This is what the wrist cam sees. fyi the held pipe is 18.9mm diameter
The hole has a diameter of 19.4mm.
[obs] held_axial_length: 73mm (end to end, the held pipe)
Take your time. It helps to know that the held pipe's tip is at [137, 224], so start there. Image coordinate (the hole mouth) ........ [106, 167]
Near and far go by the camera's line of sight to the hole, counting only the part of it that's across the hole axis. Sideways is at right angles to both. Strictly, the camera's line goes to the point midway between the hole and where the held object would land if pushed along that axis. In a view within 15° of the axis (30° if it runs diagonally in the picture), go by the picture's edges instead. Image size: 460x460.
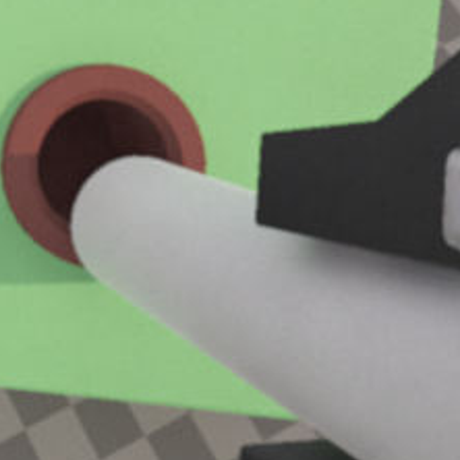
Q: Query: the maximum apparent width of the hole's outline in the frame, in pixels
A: 136 px

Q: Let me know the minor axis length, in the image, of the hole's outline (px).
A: 133 px

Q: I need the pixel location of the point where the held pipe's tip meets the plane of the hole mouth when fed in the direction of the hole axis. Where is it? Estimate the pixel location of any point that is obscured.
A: [129, 220]

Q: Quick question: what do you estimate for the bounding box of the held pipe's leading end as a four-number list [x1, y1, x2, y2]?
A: [72, 157, 201, 291]

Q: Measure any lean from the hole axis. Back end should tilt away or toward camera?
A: toward

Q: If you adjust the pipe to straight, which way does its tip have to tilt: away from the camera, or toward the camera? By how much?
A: Away from the camera, 3.5 degrees

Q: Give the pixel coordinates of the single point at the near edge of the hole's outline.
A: [45, 139]

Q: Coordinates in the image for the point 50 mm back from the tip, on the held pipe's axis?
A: [416, 363]

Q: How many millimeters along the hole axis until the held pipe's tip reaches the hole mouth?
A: 2.6 mm

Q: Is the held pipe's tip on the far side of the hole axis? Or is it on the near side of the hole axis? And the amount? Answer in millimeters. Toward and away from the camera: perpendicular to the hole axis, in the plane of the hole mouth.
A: Far side, 6.1 mm

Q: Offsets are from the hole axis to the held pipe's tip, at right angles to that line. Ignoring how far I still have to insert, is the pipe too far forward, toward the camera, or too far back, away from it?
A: It's too far back.
